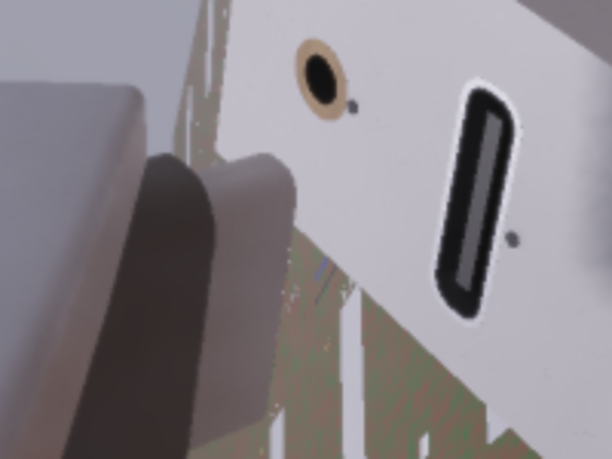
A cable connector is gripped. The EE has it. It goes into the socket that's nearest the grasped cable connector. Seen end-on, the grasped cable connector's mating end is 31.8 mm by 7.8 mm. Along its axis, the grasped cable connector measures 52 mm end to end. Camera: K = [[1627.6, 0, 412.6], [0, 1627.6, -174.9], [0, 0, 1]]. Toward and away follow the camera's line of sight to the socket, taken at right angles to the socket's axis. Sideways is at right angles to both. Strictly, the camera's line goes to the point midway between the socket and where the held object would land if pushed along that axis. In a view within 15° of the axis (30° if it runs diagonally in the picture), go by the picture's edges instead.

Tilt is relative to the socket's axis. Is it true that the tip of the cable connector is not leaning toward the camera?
Yes
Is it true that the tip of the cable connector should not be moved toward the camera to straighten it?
No
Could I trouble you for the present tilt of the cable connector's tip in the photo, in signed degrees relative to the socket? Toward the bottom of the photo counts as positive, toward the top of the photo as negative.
+3°
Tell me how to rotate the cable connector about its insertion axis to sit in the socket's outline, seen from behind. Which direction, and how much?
Clockwise, 5 degrees
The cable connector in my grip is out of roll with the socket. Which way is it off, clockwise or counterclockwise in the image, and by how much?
Counterclockwise, by 5°.
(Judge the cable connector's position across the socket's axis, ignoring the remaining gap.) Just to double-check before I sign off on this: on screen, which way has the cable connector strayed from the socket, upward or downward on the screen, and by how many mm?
Upward, 1.0 mm
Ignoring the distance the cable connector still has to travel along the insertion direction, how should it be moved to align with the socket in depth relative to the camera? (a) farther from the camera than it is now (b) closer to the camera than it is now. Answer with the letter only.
a
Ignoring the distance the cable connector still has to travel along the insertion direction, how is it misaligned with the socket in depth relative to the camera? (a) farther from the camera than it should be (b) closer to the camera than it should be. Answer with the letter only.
b
